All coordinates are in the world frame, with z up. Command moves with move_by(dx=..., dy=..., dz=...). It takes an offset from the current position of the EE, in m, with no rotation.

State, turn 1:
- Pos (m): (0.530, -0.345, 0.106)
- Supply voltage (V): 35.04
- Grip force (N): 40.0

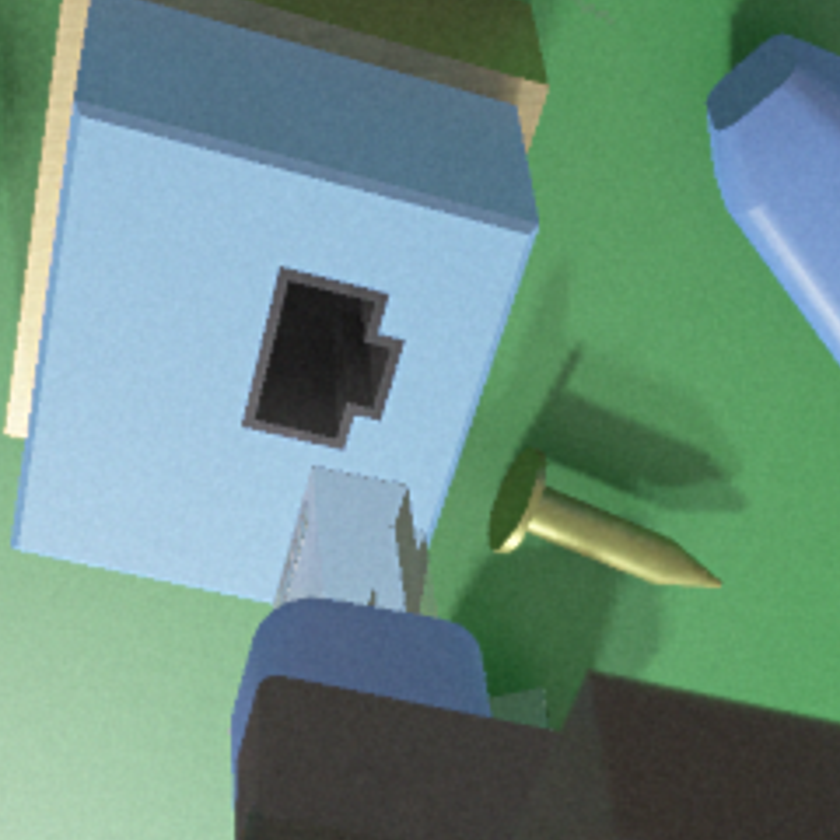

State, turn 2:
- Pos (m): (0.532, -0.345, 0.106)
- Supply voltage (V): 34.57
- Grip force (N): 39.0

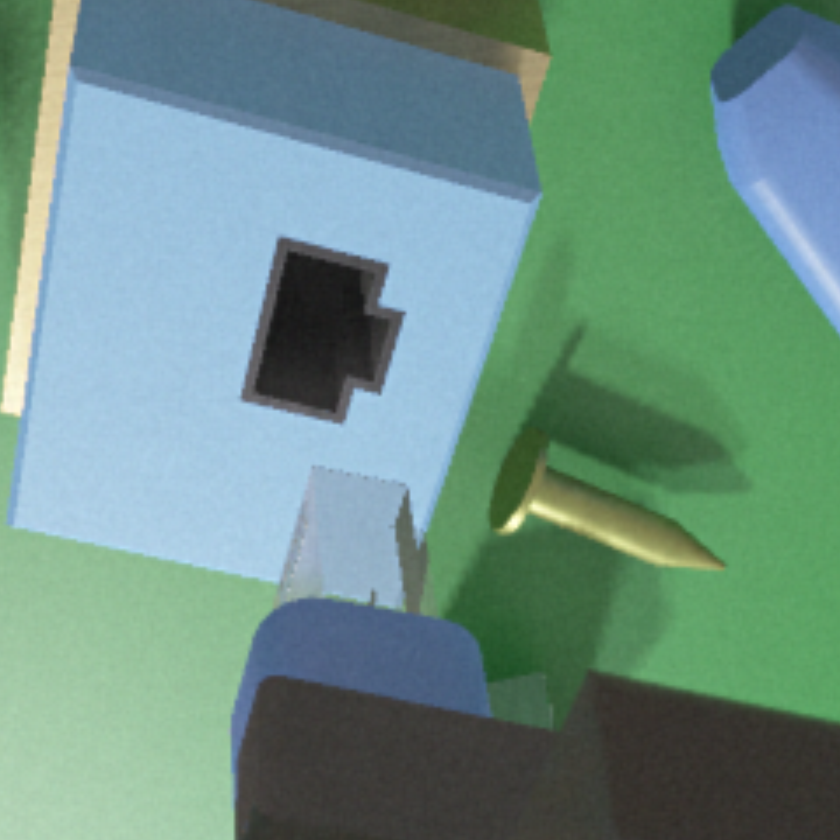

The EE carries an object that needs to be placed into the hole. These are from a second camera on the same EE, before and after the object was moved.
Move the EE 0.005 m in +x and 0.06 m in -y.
move_by(dx=0.005, dy=-0.060, dz=0.000)
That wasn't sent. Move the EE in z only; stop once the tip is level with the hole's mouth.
move_by(dx=0.000, dy=0.000, dz=-0.028)
